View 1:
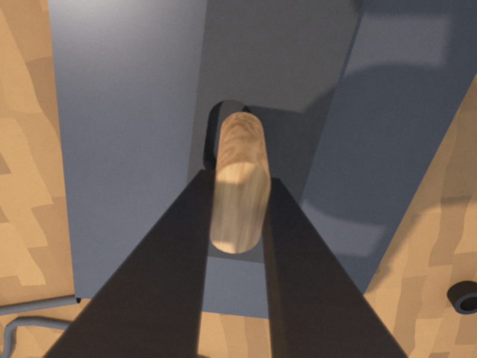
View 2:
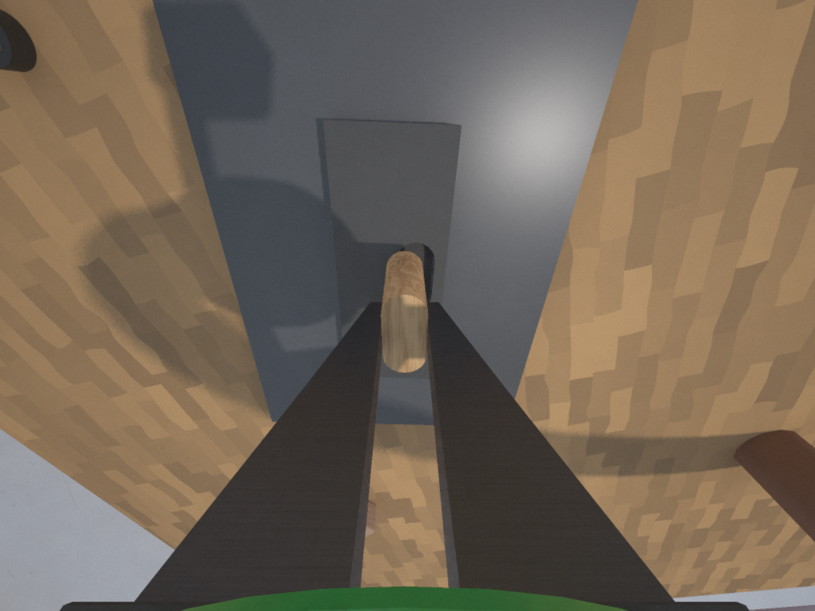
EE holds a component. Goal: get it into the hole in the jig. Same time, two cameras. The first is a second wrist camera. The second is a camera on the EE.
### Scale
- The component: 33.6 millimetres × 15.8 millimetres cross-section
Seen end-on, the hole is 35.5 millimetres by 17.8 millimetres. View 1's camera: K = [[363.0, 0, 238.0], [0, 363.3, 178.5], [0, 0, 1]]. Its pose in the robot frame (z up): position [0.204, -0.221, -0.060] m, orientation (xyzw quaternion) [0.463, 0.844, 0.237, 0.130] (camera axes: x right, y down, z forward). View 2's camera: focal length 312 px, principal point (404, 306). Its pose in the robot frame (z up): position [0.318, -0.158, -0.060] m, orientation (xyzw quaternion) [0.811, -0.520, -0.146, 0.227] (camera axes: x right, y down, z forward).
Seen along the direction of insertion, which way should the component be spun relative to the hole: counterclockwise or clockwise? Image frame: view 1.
It should be spun clockwise.

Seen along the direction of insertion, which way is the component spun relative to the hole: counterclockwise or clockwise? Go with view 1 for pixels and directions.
It's spun counterclockwise.

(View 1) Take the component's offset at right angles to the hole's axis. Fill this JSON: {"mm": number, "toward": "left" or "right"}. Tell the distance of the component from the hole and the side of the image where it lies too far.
{"mm": 5, "toward": "right"}

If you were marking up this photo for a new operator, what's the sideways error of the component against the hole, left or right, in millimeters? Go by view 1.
Right, 5 mm

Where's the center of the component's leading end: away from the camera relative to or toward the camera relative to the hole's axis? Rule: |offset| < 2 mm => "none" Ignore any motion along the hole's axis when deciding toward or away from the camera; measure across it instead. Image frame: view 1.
none

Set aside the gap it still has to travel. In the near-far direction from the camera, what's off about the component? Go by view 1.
It's too far from the camera.

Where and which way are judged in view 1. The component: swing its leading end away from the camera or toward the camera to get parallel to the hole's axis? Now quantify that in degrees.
0 degrees

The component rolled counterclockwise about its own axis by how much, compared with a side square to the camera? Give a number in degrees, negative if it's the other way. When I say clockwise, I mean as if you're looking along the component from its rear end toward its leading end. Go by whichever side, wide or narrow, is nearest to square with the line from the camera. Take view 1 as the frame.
-8
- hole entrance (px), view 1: (227, 141)
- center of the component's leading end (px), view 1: (238, 152)
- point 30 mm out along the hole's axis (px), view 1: (224, 180)
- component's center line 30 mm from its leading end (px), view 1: (238, 196)
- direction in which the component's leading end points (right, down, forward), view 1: [0.00, -0.52, 0.85]
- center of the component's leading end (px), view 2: (404, 286)
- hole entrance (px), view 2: (414, 278)
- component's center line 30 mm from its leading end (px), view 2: (404, 323)
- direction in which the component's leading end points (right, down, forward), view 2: [0.00, -0.52, 0.85]
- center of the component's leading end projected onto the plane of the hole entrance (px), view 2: (404, 278)
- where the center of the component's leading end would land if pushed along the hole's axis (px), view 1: (238, 143)
